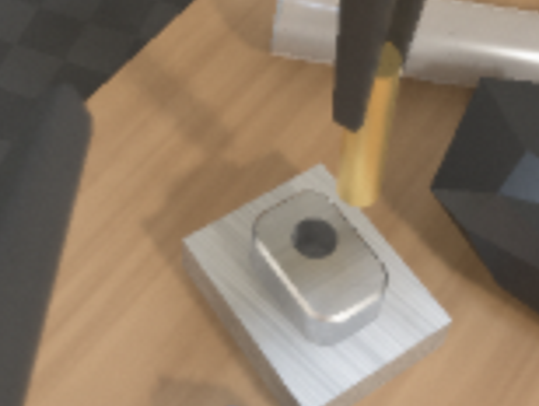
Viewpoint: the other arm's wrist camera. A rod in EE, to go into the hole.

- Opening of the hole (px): [314, 238]
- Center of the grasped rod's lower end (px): [358, 188]
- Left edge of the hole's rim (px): [291, 233]
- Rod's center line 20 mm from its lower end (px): [364, 141]
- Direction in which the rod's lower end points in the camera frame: [-0.03, 0.67, 0.74]
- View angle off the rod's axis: 34 degrees
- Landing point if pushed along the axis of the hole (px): [352, 217]
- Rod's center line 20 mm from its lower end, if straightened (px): [367, 142]
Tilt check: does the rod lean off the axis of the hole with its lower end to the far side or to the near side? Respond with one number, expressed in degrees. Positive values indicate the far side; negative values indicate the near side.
0
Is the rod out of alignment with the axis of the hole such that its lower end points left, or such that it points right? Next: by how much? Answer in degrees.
2 degrees right
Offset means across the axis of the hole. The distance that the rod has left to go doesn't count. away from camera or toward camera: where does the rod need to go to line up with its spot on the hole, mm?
toward camera, 8 mm
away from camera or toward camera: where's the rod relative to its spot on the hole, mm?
away from camera, 8 mm
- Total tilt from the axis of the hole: 2 degrees
